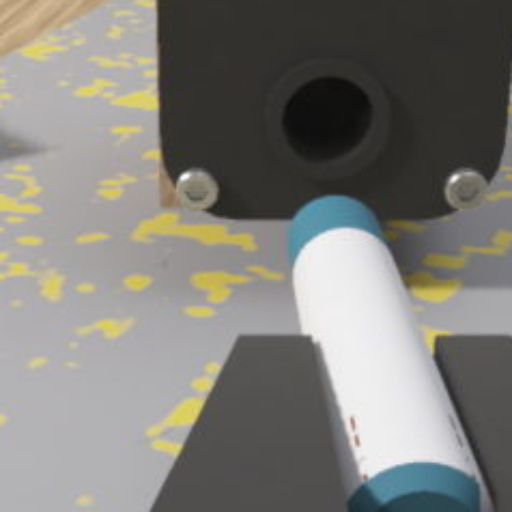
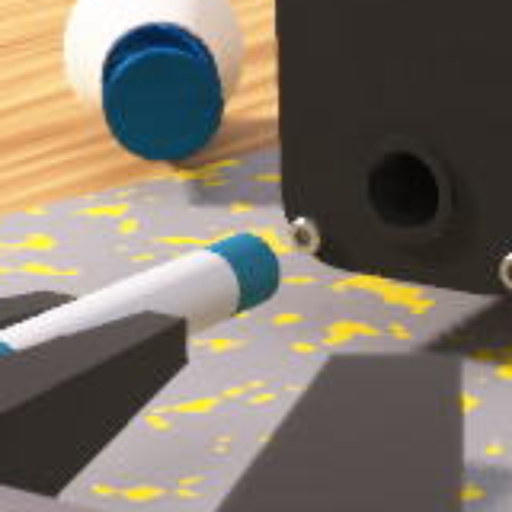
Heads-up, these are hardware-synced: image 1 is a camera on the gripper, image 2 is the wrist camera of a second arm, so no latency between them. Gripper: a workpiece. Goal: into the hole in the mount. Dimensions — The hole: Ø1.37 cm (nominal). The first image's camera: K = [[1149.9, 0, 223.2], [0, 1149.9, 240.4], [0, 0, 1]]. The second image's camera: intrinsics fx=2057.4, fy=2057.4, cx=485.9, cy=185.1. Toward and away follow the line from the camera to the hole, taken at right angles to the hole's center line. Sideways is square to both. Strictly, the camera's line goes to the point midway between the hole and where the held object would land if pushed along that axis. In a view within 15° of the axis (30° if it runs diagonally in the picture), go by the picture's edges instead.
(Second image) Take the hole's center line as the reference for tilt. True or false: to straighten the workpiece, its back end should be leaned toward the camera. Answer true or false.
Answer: false
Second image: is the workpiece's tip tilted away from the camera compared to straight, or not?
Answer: yes
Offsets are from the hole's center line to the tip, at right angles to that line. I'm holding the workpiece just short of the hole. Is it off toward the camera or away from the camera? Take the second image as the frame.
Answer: It's off away from the camera.
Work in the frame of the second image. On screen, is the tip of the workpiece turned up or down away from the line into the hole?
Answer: down
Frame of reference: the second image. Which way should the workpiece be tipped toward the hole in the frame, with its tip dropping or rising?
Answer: rising
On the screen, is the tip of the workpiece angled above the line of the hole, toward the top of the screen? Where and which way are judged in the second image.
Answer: No
